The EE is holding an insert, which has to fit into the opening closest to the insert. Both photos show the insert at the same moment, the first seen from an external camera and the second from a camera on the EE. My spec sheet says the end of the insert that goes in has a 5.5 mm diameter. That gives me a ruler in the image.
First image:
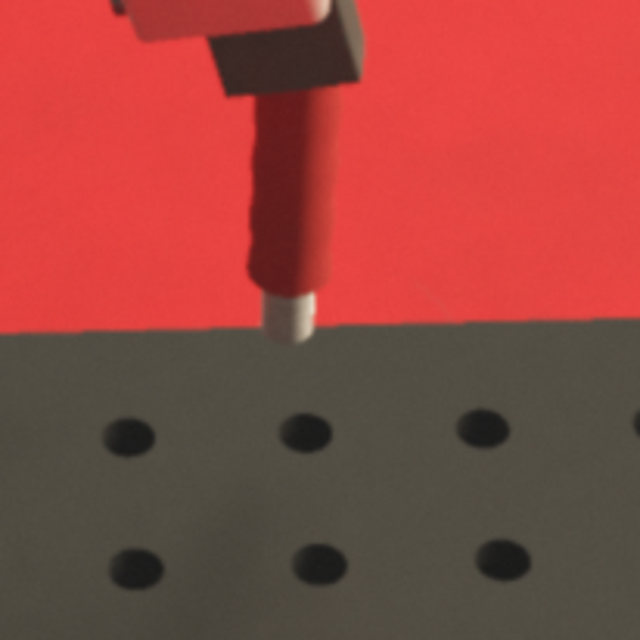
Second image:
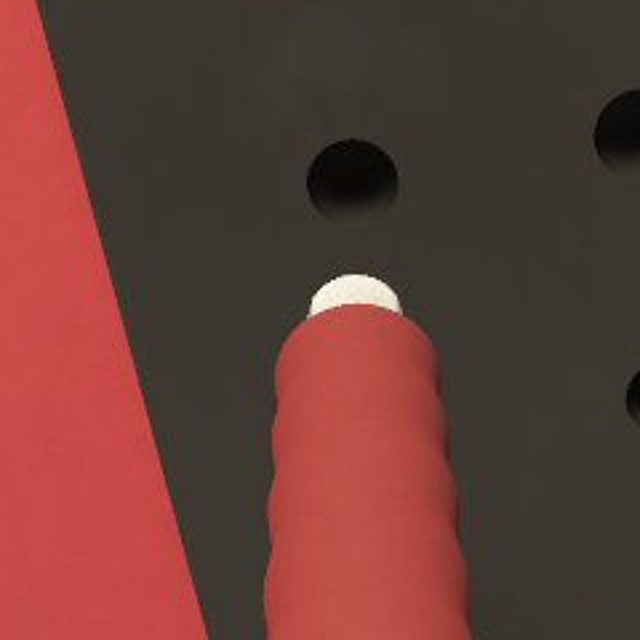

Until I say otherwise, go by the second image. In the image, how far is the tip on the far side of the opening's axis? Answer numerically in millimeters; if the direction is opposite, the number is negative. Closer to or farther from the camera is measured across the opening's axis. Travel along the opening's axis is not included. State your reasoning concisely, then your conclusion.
The second image: tip at [355, 317], opening at [352, 183]
The first image: tip at [286, 327], opening at [305, 433]
Let g be the gap along the axis, d the offset away from the second image's camera, and s the offset to the right in the second image
s ≈ -0.2 mm
In the second image it looks 7.7 mm out along the axis: 0.32 g + 0.95 d = 7.7
In the first image it looks 11.1 mm out along the axis: 0.69 g + 0.01 d - 0.73 s = 11.1
Solving: g = 15.8 mm, d = 2.8 mm
Answer: 2.8
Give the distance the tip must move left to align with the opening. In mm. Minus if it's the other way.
-0.2
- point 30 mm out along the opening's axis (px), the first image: [317, 234]
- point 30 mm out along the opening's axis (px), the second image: [361, 374]
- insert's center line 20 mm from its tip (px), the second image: [362, 476]
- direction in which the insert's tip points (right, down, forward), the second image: [-0.06, -0.48, 0.87]
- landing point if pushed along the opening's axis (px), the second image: [351, 223]
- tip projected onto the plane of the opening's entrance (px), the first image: [280, 429]
